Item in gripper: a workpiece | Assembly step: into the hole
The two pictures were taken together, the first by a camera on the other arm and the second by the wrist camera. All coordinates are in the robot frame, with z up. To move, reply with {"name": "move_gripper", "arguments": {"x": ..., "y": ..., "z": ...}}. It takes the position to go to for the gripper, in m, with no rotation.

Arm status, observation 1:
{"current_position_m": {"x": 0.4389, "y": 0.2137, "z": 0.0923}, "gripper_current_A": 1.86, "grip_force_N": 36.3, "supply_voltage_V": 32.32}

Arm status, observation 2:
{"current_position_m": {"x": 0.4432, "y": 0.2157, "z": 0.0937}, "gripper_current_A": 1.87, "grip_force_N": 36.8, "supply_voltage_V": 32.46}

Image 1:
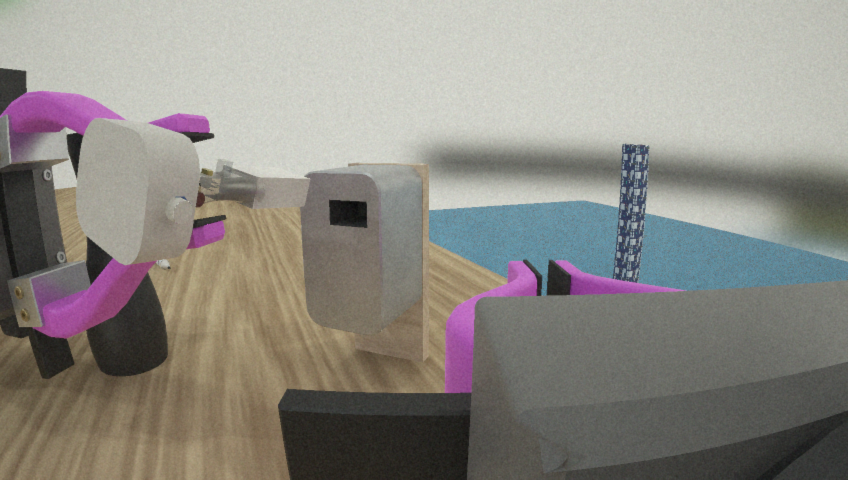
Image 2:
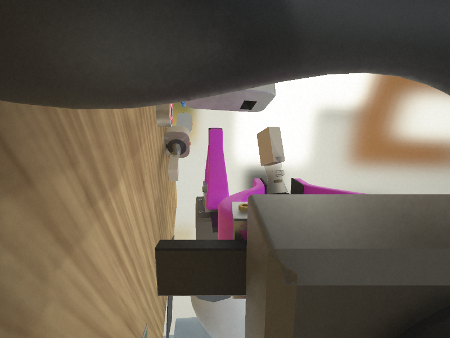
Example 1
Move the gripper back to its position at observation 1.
{"name": "move_gripper", "arguments": {"x": 0.4389, "y": 0.2137, "z": 0.0923}}
